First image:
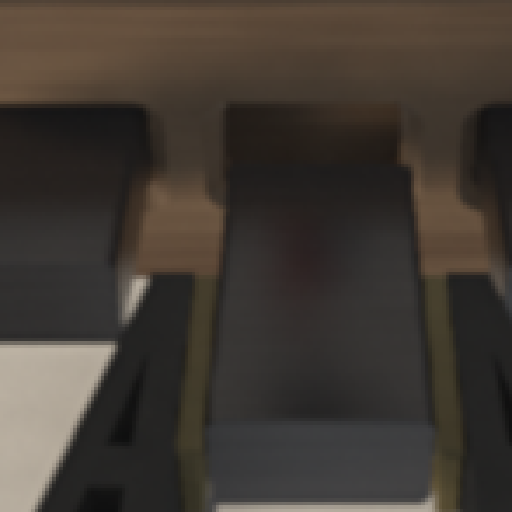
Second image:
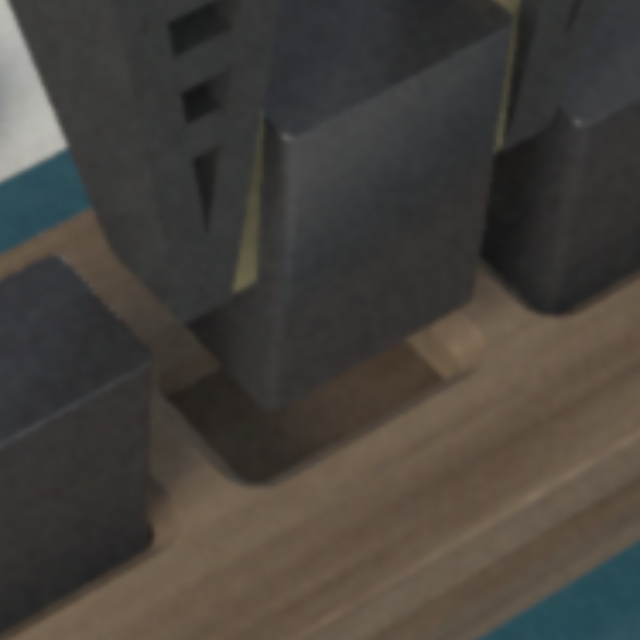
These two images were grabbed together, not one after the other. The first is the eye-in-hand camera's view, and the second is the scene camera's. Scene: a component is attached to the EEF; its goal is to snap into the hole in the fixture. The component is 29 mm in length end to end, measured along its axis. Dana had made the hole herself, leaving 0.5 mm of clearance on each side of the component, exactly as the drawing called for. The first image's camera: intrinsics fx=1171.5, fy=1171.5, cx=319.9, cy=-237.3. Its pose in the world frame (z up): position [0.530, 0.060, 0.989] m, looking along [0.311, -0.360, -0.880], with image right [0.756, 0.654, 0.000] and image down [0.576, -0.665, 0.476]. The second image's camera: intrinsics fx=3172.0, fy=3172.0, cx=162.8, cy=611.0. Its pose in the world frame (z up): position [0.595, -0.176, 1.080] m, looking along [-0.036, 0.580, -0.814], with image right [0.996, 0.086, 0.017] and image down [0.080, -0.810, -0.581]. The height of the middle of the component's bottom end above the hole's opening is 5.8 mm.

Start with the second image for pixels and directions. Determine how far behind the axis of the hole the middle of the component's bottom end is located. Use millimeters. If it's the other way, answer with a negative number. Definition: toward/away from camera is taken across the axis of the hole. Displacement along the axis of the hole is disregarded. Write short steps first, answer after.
The second image: leading end at [325, 305], hole at [309, 356]
The first image: leading end at [320, 203], hole at [313, 159]
Let g be the gap along the axis, d the offset away from the second image's camera, and s the offset to the right in the second image
s ≈ 0.9 mm
In the second image it looks 4.0 mm out along the axis: 0.65 g + 0.76 d = 4.0
In the first image it looks 4.6 mm out along the axis: 0.73 g - 0.51 d + 0.45 s = 4.6
Solving: g = 5.9 mm, d = 0.2 mm
Answer: 0.2
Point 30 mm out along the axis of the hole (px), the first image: [311, 414]
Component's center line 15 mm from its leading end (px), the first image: [320, 326]
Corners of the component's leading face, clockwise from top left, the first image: [226, 162], [413, 162], [409, 242], [231, 242]
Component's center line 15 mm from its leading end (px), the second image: [337, 166]
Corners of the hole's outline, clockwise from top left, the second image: [147, 362], [362, 244], [470, 351], [252, 475]
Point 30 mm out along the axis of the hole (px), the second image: [332, 75]
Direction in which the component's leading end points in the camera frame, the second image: [-0.02, 0.58, 0.81]
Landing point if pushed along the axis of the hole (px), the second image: [321, 355]
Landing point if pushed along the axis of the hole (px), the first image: [320, 162]
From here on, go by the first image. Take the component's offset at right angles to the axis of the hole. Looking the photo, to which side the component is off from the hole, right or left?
Right
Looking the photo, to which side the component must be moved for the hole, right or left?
Left
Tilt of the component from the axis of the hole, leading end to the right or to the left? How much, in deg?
0 degrees
